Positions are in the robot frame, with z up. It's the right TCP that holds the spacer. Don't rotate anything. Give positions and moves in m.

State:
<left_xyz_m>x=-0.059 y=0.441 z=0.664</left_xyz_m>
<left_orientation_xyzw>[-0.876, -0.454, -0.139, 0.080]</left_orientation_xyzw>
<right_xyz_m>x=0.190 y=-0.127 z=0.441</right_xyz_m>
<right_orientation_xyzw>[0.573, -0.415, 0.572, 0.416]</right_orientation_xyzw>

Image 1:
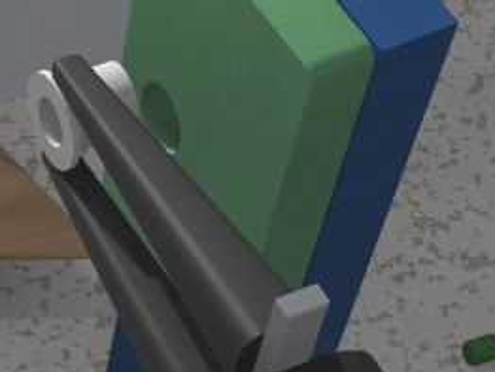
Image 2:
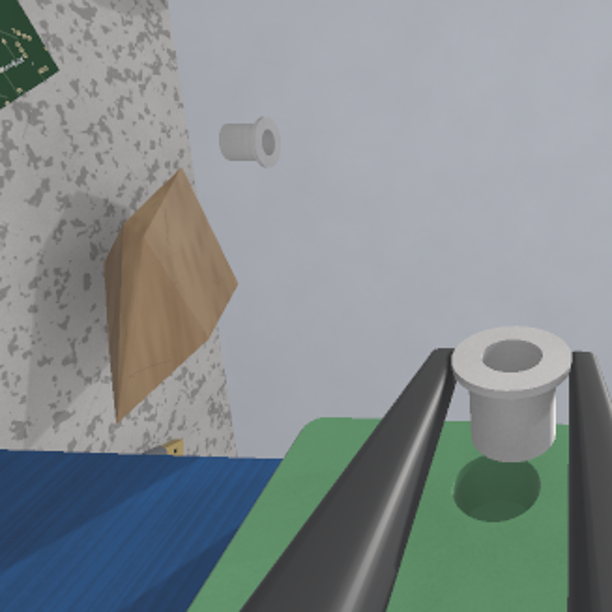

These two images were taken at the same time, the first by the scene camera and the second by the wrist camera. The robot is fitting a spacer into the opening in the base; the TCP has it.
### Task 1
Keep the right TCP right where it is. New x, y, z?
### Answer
x=0.190 y=-0.127 z=0.441
